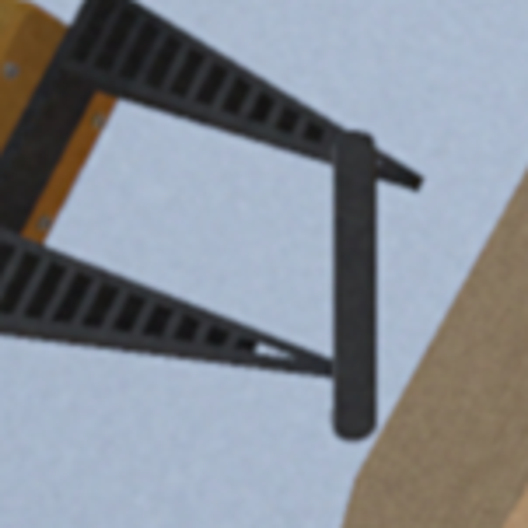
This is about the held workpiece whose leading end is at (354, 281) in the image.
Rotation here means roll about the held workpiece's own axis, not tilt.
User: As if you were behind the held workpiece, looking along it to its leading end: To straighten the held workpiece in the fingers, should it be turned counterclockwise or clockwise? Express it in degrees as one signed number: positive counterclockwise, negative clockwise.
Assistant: +25

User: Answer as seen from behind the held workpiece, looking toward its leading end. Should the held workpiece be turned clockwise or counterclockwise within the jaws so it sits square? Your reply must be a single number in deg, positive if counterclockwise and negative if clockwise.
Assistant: +25

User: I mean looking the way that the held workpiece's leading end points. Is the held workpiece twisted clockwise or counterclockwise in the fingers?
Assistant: Clockwise

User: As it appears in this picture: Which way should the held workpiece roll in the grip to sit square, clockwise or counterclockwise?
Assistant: Clockwise
